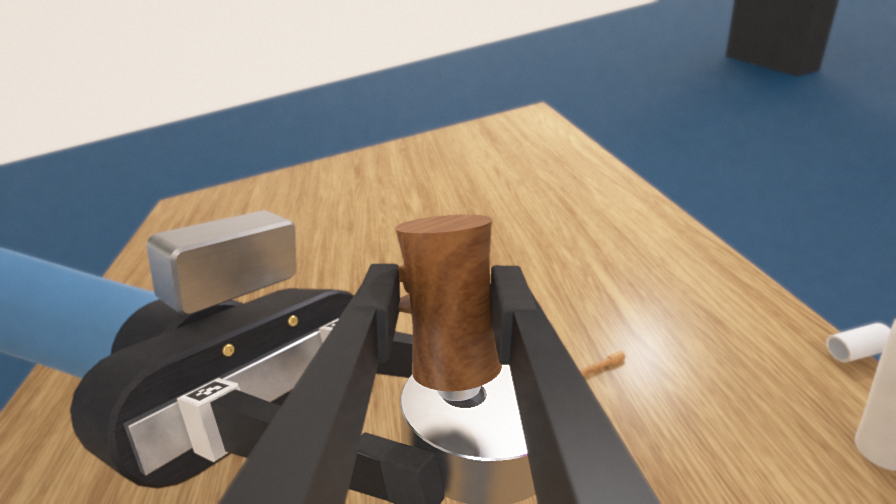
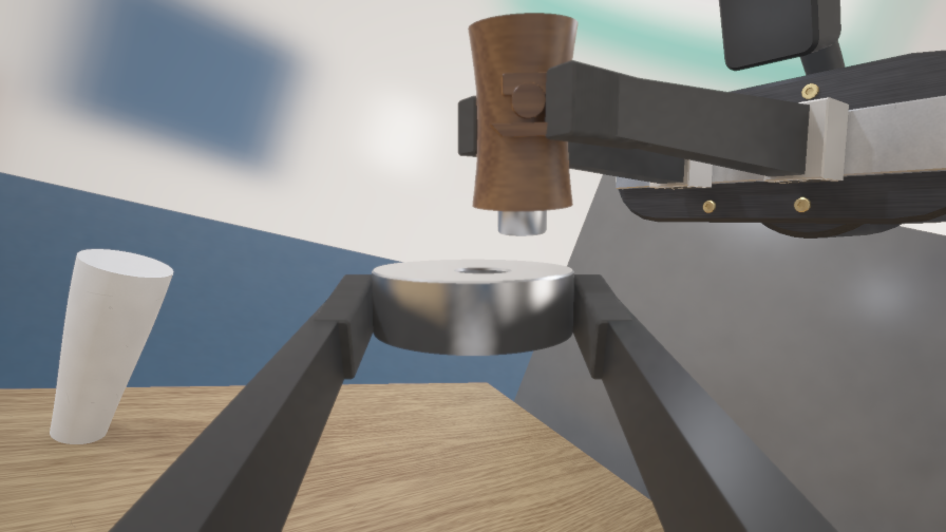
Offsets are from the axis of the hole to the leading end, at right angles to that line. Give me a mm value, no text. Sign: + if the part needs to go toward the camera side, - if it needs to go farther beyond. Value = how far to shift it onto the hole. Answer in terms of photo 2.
5.4
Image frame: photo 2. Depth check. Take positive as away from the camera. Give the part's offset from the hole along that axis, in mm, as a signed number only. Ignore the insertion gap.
+5.4
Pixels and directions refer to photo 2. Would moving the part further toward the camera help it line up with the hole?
Yes
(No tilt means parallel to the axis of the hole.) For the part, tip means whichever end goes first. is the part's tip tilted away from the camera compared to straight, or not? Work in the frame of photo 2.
yes
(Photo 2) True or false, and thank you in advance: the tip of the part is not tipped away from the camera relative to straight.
False
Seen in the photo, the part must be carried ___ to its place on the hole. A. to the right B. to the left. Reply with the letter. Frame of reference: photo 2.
B
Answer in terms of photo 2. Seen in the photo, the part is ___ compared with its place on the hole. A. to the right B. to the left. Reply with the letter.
A
